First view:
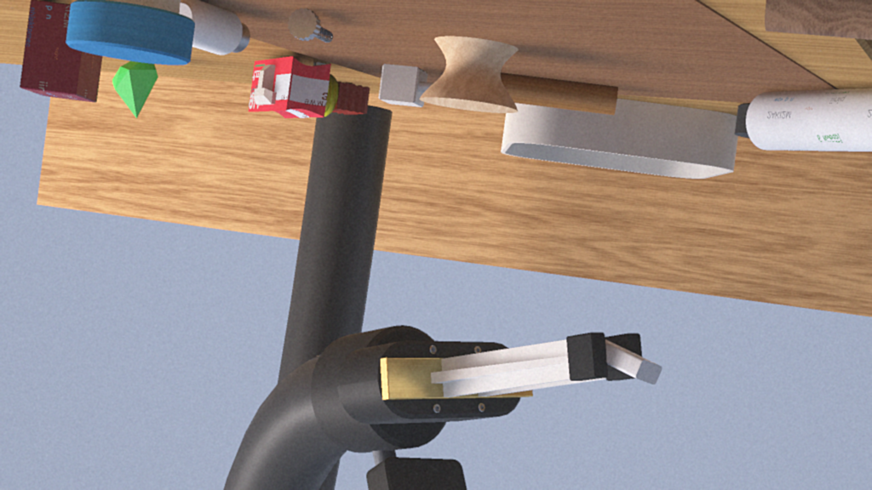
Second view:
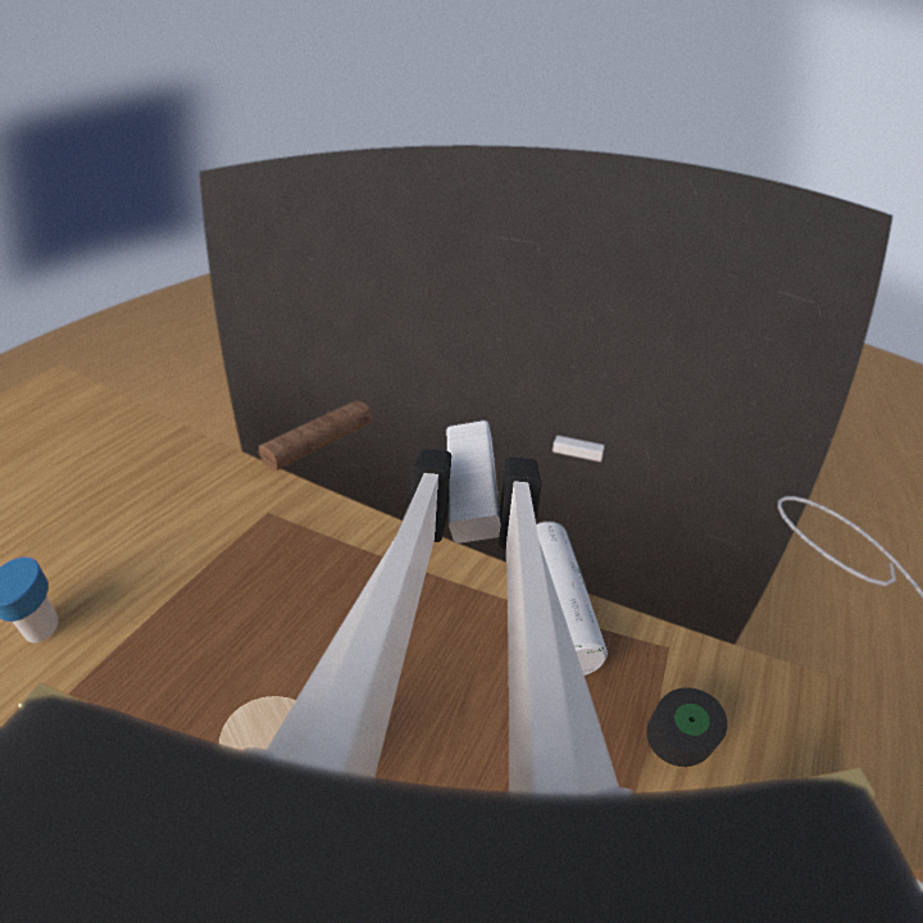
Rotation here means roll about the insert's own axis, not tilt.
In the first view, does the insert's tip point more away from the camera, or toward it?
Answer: toward
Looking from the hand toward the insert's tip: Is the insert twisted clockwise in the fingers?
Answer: no
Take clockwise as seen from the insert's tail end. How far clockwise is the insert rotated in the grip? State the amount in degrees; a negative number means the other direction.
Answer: -13
